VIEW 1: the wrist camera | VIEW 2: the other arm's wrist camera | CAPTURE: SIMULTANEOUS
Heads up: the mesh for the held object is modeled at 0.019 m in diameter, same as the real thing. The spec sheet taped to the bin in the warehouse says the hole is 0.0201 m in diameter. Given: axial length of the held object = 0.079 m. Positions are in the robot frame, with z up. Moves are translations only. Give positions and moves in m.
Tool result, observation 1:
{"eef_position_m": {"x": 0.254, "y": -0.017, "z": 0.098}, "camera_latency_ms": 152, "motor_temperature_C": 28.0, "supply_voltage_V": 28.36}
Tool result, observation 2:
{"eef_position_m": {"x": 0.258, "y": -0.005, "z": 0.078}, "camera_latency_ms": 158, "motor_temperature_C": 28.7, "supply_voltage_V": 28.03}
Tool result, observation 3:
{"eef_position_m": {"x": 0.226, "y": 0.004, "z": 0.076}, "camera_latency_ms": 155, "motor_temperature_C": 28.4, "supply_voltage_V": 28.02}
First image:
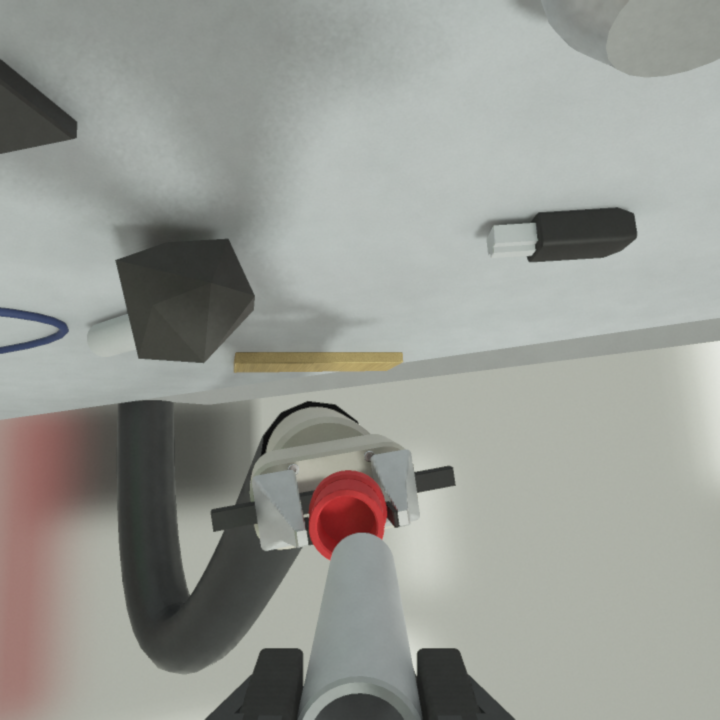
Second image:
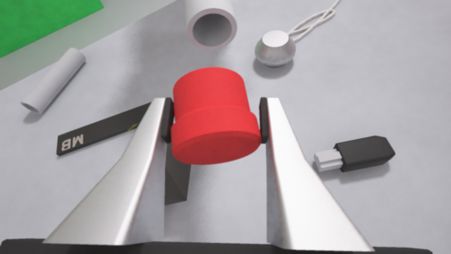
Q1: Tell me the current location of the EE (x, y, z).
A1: {"x": 0.226, "y": 0.004, "z": 0.076}

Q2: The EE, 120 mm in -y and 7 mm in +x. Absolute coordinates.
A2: {"x": 0.233, "y": -0.116, "z": 0.076}

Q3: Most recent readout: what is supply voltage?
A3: 28.02 V
